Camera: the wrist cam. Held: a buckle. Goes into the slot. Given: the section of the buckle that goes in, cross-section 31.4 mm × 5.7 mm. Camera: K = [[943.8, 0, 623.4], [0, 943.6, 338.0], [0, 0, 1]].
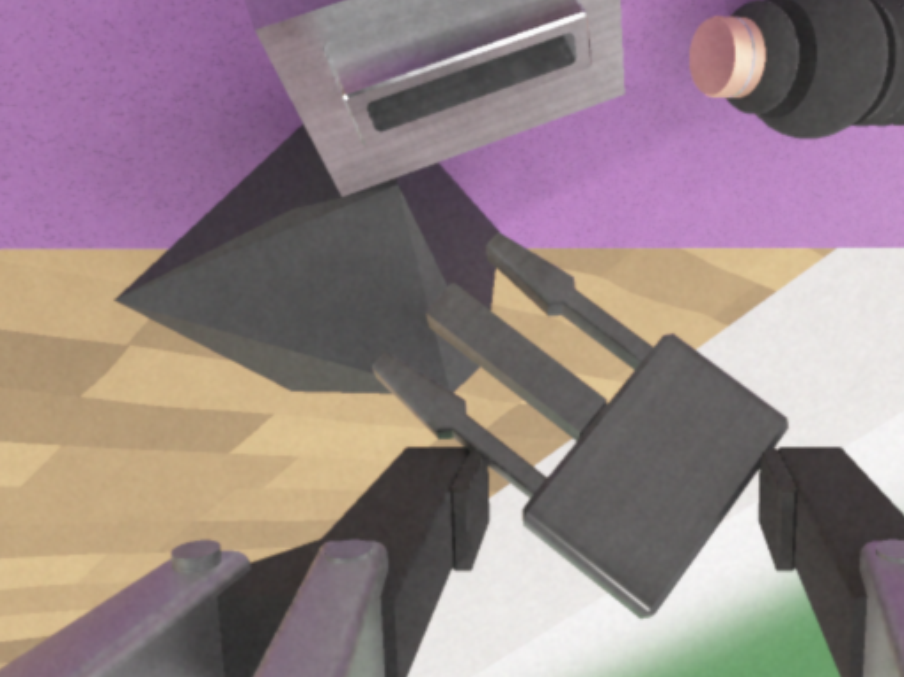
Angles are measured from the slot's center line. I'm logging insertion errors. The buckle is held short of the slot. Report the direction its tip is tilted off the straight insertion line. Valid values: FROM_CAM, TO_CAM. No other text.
TO_CAM
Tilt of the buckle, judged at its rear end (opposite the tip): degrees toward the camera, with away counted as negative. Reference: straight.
-12°
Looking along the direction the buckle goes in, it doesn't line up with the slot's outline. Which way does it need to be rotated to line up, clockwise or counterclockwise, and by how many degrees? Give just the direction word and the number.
counterclockwise 3
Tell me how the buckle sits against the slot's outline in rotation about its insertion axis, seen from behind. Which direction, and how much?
Clockwise, 3 degrees
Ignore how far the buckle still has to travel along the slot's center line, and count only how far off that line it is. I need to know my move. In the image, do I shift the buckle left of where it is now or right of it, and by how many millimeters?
Right of it, 18 mm
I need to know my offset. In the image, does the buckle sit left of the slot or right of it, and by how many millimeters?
Left of it, 18 mm
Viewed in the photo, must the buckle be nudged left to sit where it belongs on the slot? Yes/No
No
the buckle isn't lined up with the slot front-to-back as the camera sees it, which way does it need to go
forward, toward the camera
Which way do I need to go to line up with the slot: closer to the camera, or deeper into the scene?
Closer to the camera.
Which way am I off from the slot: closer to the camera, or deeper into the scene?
Deeper into the scene.
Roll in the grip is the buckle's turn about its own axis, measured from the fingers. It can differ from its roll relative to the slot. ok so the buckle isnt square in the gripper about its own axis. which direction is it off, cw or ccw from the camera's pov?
cw
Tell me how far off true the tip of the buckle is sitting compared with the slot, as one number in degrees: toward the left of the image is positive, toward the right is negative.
28°
